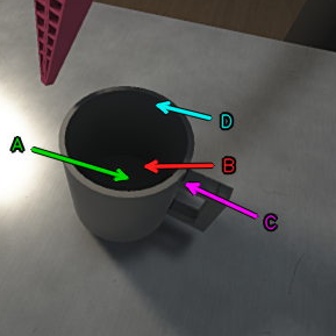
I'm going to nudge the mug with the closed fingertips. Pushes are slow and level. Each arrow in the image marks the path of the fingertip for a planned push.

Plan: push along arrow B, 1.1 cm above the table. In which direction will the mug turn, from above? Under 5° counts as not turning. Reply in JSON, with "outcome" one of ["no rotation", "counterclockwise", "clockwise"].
{"outcome": "counterclockwise"}
